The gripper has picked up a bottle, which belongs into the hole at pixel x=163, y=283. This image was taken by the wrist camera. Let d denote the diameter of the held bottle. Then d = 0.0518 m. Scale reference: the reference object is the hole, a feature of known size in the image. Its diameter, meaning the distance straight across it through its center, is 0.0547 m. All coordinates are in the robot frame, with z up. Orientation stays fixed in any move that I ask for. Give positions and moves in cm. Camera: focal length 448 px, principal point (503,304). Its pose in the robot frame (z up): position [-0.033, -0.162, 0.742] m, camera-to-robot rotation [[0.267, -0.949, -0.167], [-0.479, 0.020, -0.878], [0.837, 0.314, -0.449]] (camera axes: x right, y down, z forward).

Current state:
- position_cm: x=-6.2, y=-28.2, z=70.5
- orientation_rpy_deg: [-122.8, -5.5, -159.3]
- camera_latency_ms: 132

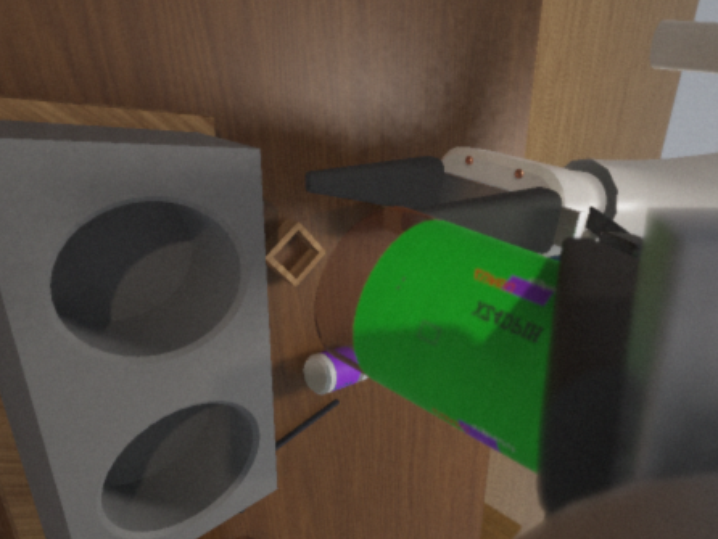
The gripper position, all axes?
x=-6.2, y=-28.2, z=70.5
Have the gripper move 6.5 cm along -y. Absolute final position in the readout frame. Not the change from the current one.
x=-6.2, y=-34.7, z=70.5
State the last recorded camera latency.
132 ms
